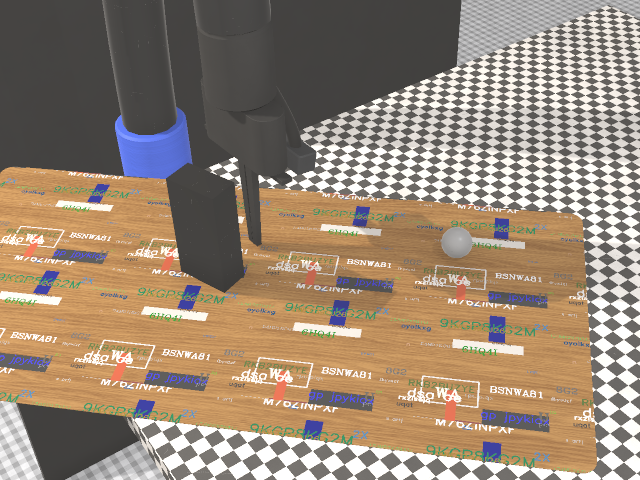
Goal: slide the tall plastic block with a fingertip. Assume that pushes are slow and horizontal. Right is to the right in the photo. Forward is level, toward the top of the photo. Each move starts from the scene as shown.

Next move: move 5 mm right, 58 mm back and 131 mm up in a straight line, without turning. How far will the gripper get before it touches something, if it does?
All the way

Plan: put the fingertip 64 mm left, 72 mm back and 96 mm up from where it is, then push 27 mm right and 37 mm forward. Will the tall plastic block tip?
Yes.

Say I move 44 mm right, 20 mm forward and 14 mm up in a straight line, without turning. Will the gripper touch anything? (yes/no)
no

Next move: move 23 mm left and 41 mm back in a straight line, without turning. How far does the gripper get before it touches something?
About 34 mm

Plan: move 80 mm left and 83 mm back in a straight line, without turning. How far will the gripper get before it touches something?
About 31 mm
